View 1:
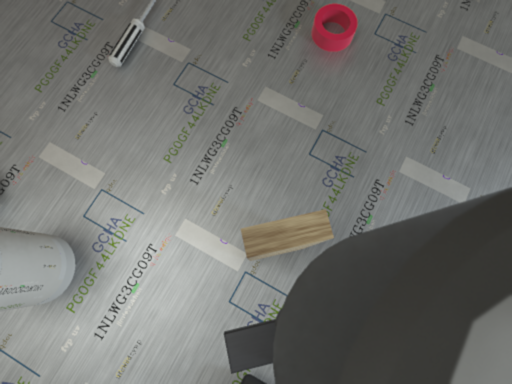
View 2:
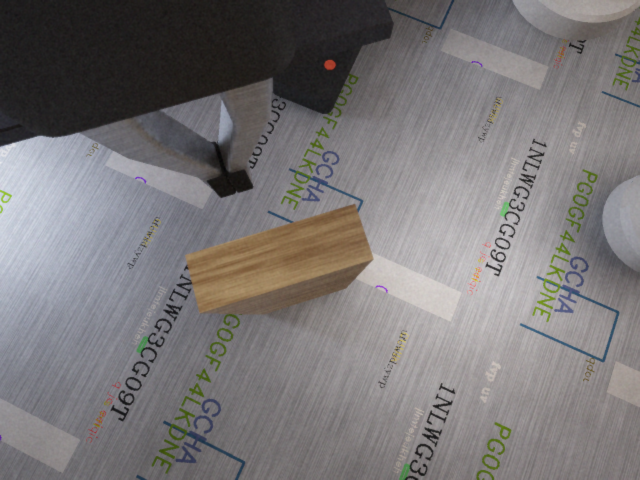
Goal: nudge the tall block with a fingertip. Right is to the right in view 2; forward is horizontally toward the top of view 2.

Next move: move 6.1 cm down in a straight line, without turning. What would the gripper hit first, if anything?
Nothing
